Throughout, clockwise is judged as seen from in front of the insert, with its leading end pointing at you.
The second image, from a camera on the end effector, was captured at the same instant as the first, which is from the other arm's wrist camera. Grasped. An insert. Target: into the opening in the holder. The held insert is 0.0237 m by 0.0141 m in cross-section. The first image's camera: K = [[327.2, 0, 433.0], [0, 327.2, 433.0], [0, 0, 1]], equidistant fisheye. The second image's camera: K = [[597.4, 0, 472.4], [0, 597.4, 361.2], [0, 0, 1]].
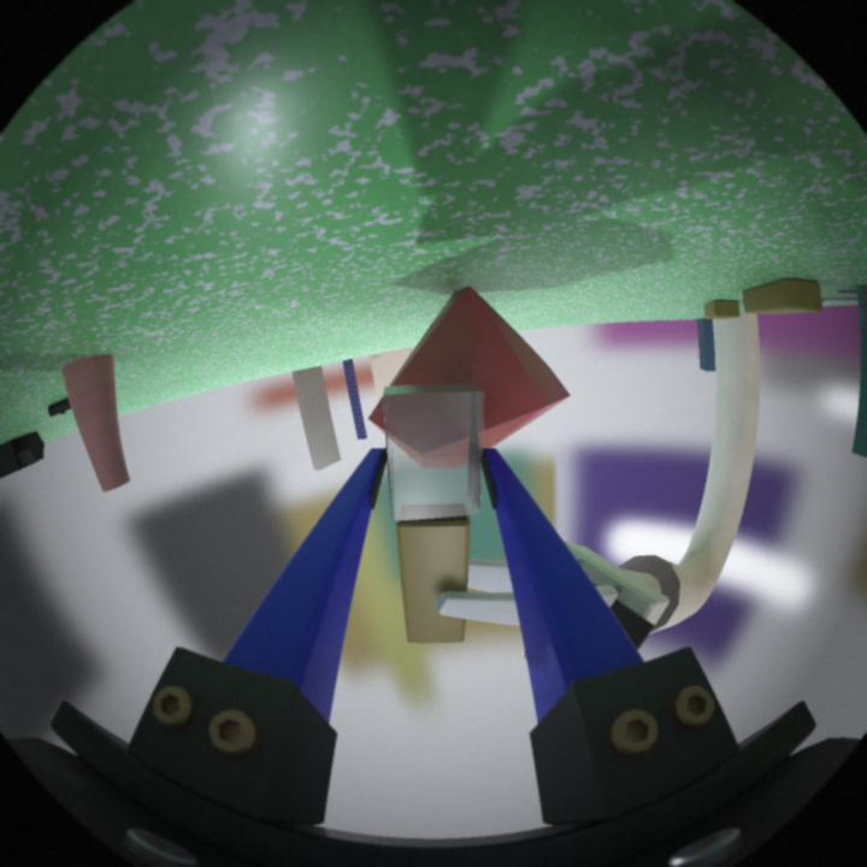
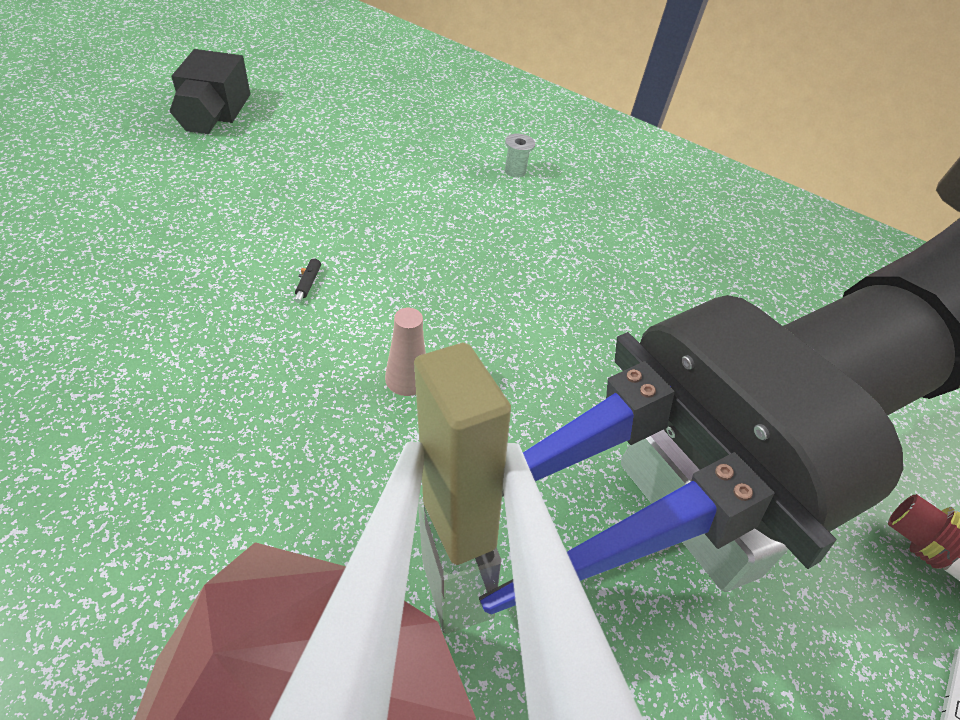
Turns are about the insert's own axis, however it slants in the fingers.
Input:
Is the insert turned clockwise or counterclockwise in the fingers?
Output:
Clockwise
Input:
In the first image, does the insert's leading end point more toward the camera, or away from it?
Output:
Toward
